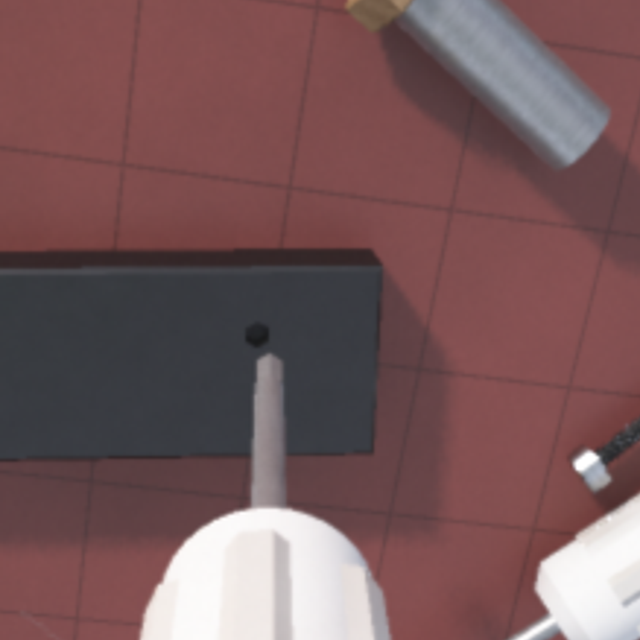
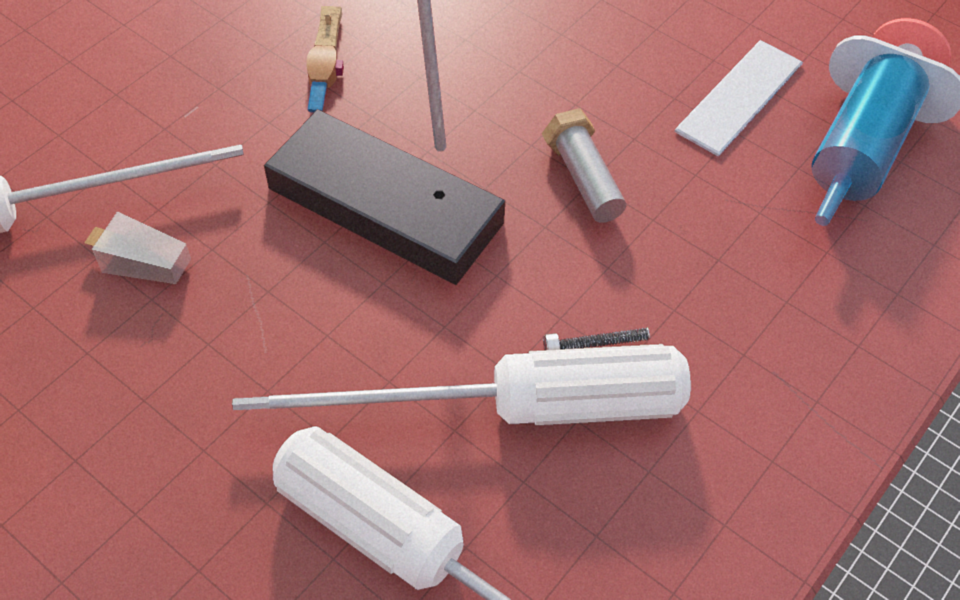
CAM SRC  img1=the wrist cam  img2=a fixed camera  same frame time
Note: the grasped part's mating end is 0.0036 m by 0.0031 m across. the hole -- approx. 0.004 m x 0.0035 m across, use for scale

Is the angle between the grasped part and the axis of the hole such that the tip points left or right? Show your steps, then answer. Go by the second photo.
Tip at (440, 148)
50 mm back along its center line: (425, 11)
If it were straight, that would be at (438, 18)
The difference has a component of 13.5 px left
At about 3.85 px/mm, that's 13.5 / 3.85 = 3.5 mm
Its back end leans asin(3.5 / 50) = 4° that way, so its tip points right
Answer: Right
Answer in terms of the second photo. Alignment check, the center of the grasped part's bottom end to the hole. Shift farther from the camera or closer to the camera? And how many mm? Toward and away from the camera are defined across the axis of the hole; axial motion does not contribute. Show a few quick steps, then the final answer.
The second photo: tip at (440, 148), hole at (439, 194)
The first photo: tip at (269, 366), hole at (257, 335)
Let g be the gap along the axis, d the offset away from the second photo's camera, and s the offset to the right in the second photo
s ≈ 0.7 mm
In the second photo it looks 13.7 mm out along the axis: 0.64 g + 0.77 d = 13.7
In the first photo it looks 4.4 mm out along the axis: 0.27 g - 0.92 d - 0.27 s = 4.4
Solving: g = 20.3 mm, d = 1.0 mm
Answer: Closer, 1.0 mm
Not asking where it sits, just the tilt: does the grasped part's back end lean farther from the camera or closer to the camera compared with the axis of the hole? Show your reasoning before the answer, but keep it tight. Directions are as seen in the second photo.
If it were straight, the grasped part would be seen about 42° from end-on
It's seen about 45° from end-on
Its back end leans 45 - 42 = 3° farther from the camera, so its tip points closer to the camera
Answer: Farther
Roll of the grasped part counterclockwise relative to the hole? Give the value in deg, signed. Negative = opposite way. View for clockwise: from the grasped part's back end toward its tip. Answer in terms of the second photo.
-1
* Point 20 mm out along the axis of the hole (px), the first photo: (269, 375)
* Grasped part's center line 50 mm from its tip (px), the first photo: (268, 503)
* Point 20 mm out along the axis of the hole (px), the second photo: (438, 151)
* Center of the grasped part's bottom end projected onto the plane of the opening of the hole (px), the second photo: (441, 192)
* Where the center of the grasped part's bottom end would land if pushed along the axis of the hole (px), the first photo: (257, 326)
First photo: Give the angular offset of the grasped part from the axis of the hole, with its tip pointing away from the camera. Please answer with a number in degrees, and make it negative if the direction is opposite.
+2
